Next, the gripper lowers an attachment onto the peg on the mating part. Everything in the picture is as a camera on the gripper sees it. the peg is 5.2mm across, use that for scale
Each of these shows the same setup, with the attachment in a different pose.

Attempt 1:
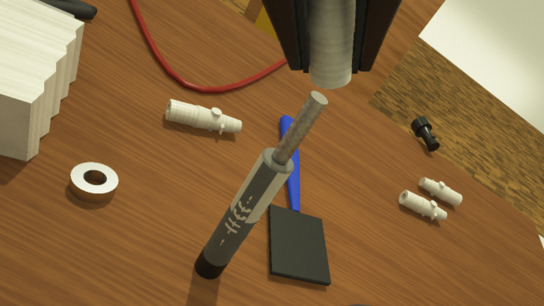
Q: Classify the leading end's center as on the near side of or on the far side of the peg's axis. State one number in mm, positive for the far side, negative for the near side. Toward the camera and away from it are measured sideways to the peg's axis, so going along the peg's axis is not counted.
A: 1.1
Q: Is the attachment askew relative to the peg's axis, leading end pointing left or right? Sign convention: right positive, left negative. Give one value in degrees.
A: 28
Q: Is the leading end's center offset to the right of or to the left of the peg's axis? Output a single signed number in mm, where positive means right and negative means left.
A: -0.4
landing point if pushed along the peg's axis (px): (319,95)
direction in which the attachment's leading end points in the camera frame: [-0.01, 0.64, 0.77]

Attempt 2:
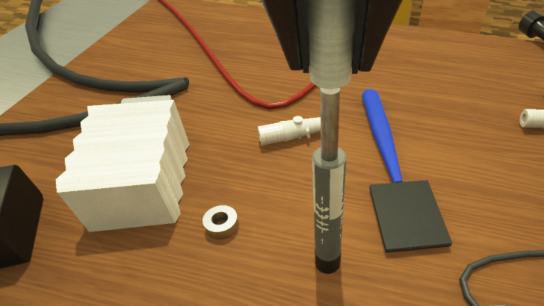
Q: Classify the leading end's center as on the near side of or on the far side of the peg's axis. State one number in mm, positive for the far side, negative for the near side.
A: 0.0
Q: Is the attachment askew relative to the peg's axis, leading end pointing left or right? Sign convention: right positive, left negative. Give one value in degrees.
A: 0
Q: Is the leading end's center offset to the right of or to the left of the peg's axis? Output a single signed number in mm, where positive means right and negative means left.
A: 0.0
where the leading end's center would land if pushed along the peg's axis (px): (330,88)
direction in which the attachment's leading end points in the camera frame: [-0.01, 0.64, 0.77]

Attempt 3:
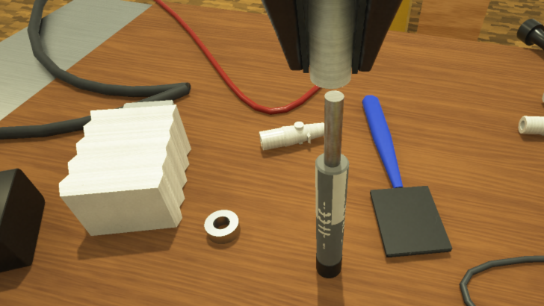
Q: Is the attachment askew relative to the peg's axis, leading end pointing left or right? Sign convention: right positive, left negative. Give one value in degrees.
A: 0
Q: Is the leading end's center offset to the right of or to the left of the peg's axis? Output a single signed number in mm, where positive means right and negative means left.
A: -1.1
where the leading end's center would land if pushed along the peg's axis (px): (330,96)
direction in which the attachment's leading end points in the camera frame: [-0.01, 0.64, 0.77]

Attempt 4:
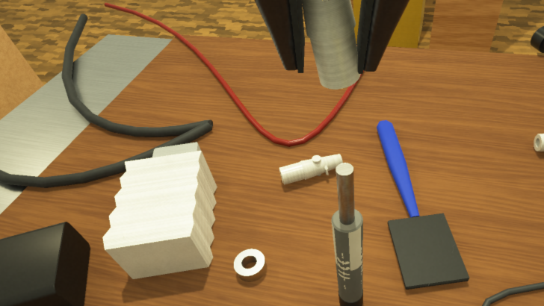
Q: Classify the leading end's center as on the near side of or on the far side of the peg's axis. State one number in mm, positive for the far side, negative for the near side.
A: 8.5
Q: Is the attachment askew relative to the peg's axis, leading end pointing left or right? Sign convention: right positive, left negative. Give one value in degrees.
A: 7
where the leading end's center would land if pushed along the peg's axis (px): (343,149)
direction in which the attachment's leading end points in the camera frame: [0.18, 0.62, 0.76]

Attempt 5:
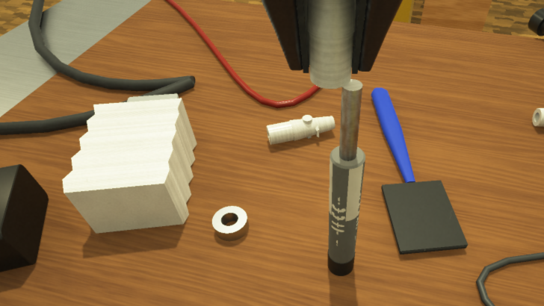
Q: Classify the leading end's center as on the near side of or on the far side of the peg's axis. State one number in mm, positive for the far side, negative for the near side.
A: 2.5
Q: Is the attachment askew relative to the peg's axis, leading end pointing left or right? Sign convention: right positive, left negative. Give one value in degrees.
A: 0
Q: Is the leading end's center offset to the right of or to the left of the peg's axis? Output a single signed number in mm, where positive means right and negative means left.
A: -5.6
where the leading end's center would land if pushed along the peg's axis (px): (330,78)
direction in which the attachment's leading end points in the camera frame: [-0.01, 0.64, 0.77]

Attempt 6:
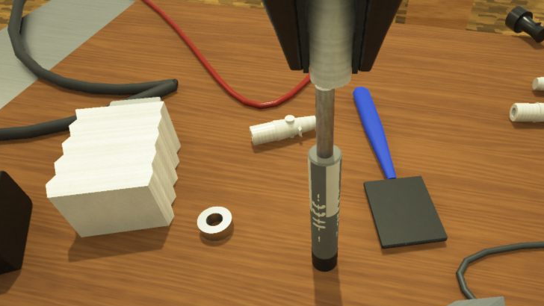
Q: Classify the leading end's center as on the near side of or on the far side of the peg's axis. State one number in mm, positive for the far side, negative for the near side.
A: -0.5
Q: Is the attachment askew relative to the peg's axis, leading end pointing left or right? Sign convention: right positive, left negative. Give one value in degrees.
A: 0
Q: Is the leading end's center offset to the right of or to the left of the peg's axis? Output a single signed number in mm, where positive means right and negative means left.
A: 1.4
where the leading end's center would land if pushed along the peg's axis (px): (330,86)
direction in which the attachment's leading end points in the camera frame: [-0.01, 0.64, 0.77]
